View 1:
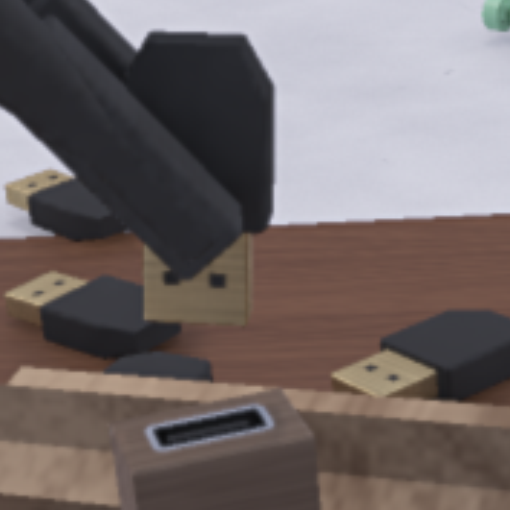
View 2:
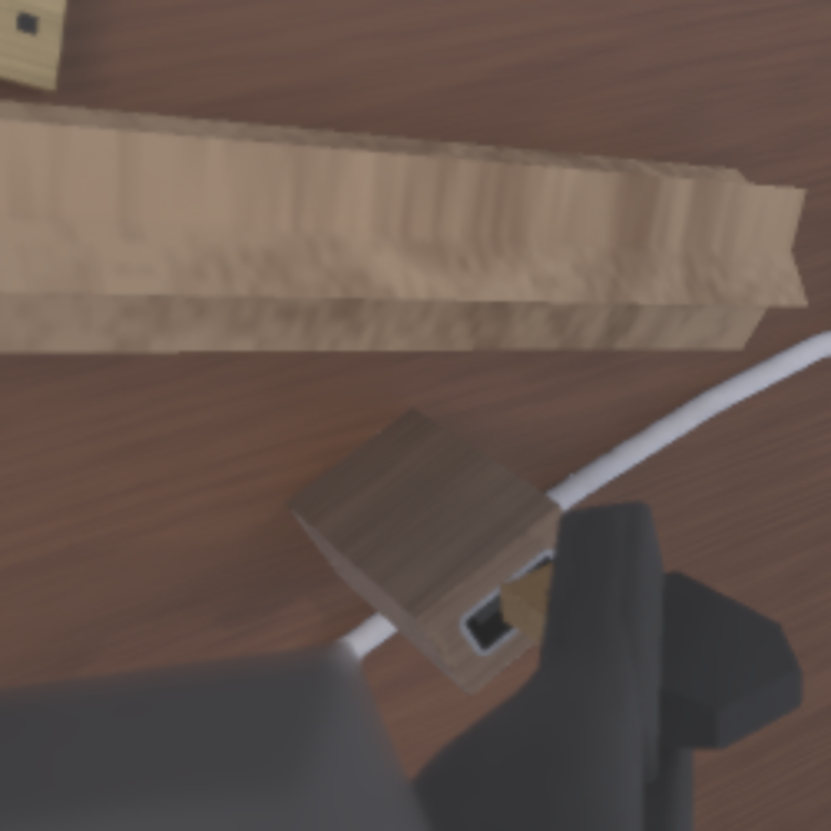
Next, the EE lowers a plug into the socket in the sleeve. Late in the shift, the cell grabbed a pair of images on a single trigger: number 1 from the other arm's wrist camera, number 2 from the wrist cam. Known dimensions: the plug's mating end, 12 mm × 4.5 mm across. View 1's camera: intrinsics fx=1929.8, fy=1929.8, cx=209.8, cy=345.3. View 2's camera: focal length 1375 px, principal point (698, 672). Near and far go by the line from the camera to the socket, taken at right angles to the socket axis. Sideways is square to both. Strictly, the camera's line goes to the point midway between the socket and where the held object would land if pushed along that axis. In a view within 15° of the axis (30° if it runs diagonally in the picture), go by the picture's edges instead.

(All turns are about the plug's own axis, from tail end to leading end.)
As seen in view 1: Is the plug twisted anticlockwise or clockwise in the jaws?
Clockwise
